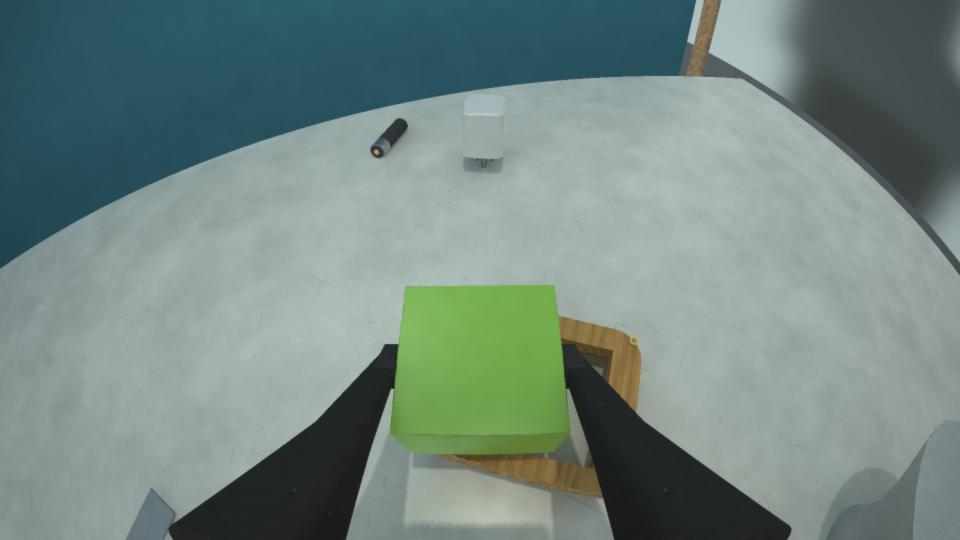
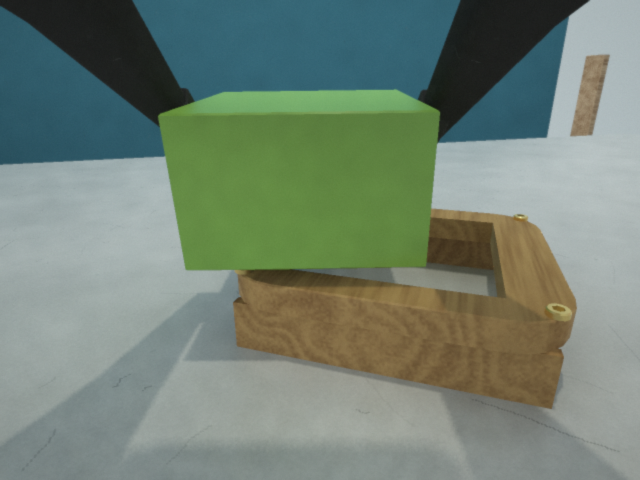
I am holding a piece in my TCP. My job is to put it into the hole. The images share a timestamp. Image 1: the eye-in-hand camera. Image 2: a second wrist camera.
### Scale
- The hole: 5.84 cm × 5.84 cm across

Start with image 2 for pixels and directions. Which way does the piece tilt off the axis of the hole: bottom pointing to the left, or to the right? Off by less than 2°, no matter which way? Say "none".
none
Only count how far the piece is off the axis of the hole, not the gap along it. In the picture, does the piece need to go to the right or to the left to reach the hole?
It needs to go to the right.
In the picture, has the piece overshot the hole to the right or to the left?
It has overshot to the left.
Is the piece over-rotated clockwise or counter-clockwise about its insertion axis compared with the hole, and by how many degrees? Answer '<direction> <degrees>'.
counter-clockwise 18
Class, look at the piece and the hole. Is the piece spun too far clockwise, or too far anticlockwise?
anticlockwise
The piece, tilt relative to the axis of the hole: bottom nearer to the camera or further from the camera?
further
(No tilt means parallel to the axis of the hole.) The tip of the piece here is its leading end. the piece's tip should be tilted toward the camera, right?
yes
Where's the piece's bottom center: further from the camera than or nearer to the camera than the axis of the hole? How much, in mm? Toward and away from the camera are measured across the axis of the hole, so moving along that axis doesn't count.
2.5 mm nearer
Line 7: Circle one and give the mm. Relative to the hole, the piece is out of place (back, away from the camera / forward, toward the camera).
Forward, toward the camera, 2.5 mm
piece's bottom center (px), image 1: [481, 388]
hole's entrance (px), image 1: [541, 390]
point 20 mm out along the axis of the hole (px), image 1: [548, 371]
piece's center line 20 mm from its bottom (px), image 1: [480, 371]
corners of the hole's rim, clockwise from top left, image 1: [496, 321], [613, 350], [592, 468], [456, 432]
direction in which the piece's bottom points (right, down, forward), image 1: [0.02, 0.60, 0.80]
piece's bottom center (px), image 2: [310, 225]
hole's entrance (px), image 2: [396, 241]
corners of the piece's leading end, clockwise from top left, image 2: [235, 197], [392, 194], [425, 268], [185, 271]
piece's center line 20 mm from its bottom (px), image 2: [308, 158]
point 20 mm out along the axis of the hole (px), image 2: [401, 176]
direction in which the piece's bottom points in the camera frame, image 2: [0.01, 0.91, 0.41]
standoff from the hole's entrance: 5.4 mm
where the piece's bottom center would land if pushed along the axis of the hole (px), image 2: [310, 242]
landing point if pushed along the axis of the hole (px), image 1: [481, 393]
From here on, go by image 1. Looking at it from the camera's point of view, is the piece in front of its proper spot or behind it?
front
